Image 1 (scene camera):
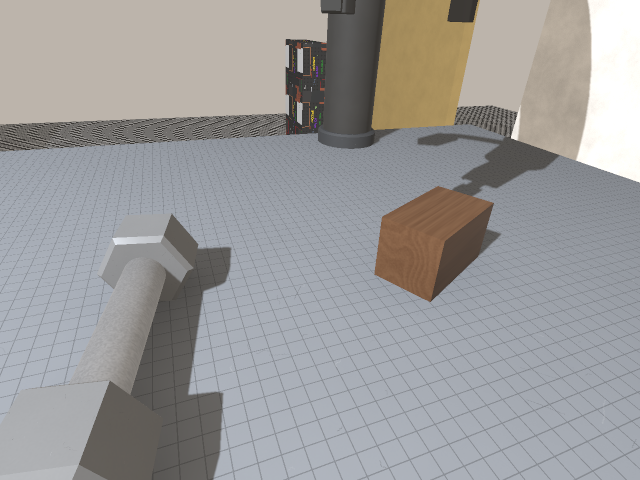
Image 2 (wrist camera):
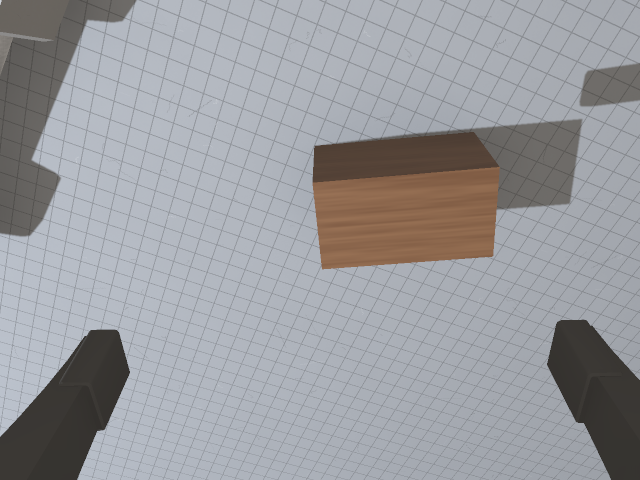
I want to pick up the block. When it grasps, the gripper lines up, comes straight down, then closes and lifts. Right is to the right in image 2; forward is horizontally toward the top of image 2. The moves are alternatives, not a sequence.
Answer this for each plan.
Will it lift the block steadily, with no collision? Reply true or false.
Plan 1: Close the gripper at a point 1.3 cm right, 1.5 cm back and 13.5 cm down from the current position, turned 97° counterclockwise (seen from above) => true
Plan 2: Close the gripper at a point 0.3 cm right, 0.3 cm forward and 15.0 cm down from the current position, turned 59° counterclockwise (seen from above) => false
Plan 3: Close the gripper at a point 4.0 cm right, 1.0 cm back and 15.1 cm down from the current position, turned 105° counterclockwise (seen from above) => true
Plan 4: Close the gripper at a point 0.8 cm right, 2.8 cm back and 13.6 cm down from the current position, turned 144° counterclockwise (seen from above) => false
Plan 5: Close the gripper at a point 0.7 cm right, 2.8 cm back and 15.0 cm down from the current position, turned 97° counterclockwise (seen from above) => true
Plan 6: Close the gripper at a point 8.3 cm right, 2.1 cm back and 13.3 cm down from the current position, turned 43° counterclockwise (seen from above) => false
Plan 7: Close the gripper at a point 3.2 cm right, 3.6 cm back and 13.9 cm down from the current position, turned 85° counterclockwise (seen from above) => true
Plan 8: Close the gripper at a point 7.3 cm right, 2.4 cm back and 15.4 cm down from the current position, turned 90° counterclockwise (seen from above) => true
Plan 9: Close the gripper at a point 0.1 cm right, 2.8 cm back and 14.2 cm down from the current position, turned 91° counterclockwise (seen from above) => true
